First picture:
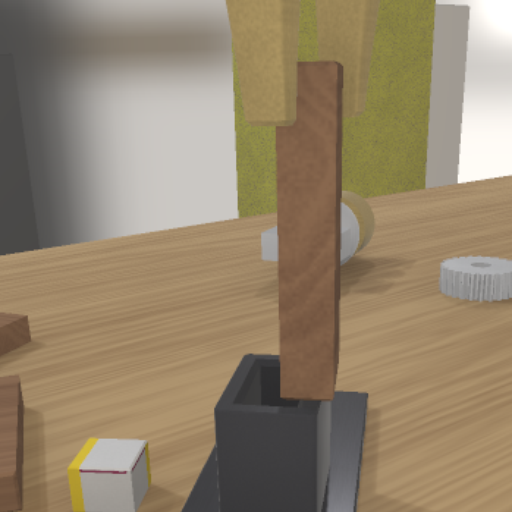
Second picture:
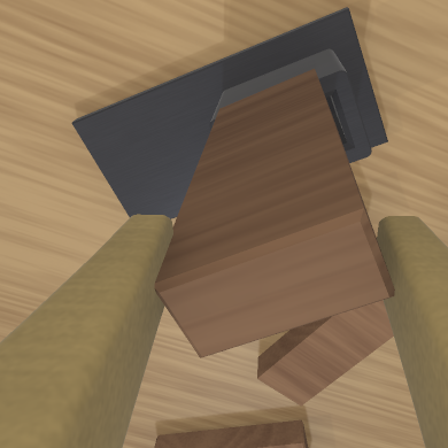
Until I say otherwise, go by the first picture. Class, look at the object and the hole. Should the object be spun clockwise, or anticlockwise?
clockwise
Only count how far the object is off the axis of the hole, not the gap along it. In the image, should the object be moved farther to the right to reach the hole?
No
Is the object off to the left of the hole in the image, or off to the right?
It's off to the right.
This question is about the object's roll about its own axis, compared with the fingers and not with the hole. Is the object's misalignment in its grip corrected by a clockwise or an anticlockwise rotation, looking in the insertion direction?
Clockwise
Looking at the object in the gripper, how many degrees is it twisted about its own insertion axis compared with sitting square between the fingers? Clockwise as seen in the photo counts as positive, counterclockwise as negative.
-23°
